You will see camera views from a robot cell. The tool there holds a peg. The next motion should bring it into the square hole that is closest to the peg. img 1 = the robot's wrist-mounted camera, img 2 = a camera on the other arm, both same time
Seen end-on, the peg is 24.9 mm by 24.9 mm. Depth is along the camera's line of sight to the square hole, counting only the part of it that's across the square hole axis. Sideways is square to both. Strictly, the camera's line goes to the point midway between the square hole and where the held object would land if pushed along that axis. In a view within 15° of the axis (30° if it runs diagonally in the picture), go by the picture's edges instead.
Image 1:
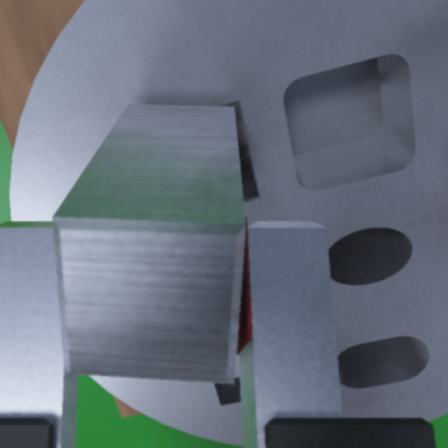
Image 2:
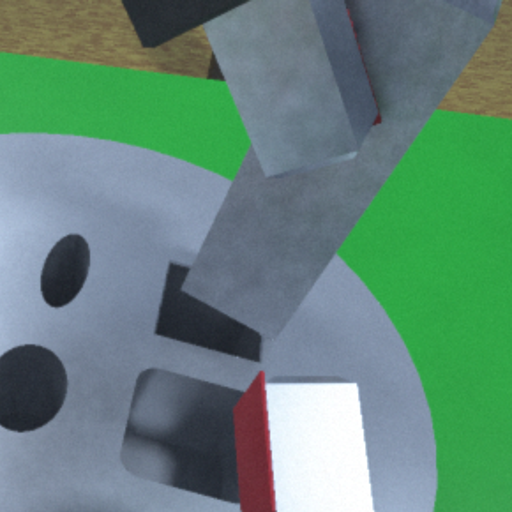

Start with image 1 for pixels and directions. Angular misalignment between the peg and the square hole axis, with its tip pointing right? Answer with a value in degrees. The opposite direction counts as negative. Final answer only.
3

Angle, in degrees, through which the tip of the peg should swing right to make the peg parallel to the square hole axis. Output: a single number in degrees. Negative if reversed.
-3

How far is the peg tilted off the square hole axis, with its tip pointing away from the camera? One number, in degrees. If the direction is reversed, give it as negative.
3

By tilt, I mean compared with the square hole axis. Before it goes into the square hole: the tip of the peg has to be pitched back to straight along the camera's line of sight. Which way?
Toward the lens

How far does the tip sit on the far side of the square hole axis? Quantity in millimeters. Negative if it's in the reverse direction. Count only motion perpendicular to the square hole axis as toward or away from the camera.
-4.3

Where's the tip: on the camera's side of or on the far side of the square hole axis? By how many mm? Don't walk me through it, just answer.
4.3 mm to the camera's side

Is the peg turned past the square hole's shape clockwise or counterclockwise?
clockwise

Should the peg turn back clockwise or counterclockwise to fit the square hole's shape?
counterclockwise

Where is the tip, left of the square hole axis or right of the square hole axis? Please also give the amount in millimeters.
5.0 mm left

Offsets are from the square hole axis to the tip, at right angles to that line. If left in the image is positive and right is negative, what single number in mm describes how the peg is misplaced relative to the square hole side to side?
+5.0 mm
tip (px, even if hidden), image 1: (180, 155)
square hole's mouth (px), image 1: (200, 164)
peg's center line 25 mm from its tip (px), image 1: (172, 189)
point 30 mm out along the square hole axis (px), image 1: (204, 212)
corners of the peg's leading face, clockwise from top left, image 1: (134, 108), (228, 110), (223, 200), (135, 197)
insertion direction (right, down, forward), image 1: [0.03, -0.49, 0.87]
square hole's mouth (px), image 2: (213, 309)
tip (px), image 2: (242, 289)
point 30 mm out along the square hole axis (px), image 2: (257, 213)
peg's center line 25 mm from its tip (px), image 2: (290, 207)
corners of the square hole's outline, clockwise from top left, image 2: (170, 261), (266, 287), (259, 361), (155, 333)
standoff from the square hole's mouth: 5.1 mm
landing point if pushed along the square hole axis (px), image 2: (235, 303)
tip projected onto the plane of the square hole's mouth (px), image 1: (180, 149)

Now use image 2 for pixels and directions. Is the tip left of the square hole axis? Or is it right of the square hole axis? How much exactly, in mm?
4.2 mm right

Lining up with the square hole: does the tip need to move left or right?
left
